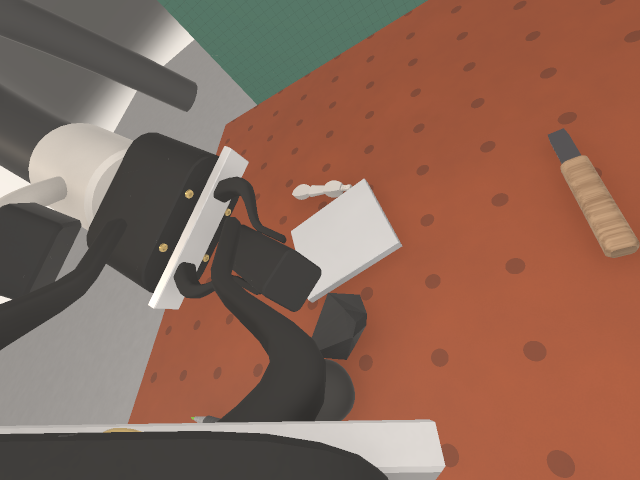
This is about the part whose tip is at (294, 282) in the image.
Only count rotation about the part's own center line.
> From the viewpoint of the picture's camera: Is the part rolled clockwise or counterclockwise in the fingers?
clockwise

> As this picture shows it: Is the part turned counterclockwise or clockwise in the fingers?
clockwise

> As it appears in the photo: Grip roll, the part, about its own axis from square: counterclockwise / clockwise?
clockwise

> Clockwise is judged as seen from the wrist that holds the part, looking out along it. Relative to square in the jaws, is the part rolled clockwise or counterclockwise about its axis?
counterclockwise
